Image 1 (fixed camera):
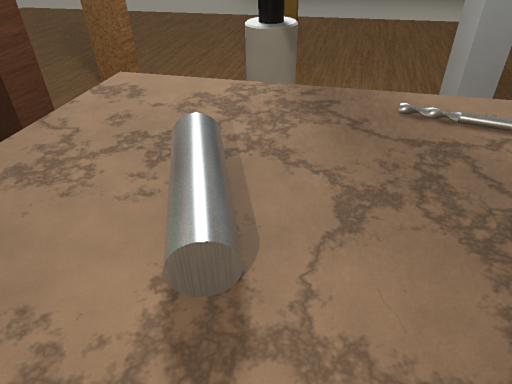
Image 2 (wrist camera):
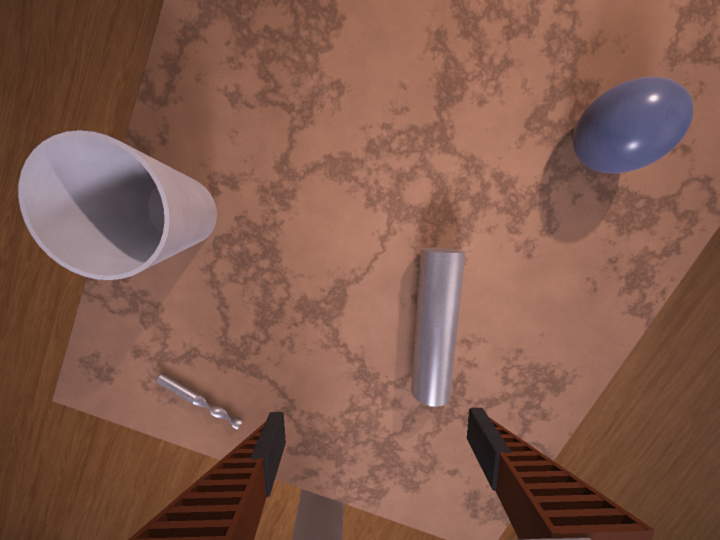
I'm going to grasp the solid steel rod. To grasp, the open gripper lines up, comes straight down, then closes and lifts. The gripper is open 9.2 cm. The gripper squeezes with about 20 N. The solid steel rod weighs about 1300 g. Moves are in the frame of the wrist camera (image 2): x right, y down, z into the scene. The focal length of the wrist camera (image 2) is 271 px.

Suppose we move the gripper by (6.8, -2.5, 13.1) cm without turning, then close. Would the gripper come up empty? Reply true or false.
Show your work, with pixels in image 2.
Open fingertips: (390, 325) and (483, 323)
Their height above the table: 1.1 cm
Way in: clear.
The fingers overlap it by 2.8 cm from their tips.
Width at the pads: 3.8 cm
Once gripped, the pads press on it head-on.
Weight: about 1300 g
Center of mass: (436, 325), 0.2 cm horizontally from the middle of where it's gripped
The pads can hold that.
Answer: false

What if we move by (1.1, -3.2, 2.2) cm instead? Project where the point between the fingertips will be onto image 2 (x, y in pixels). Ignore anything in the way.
(393, 349)

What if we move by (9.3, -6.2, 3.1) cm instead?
(524, 297)

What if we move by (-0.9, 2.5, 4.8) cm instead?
(359, 422)

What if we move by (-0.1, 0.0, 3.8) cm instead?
(371, 391)
